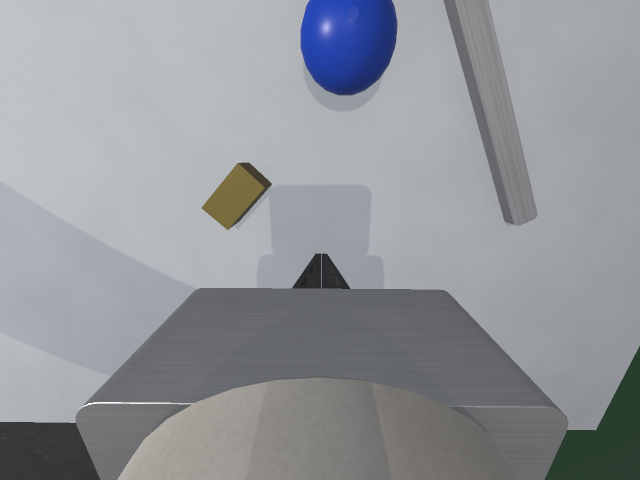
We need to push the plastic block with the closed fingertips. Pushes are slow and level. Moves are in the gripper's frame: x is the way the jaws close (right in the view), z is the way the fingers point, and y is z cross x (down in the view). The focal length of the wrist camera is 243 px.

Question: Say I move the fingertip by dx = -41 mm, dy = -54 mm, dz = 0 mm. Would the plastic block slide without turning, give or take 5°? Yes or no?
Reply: No

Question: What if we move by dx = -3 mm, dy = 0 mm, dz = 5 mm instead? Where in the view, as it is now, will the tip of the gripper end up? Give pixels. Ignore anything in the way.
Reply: [316, 255]
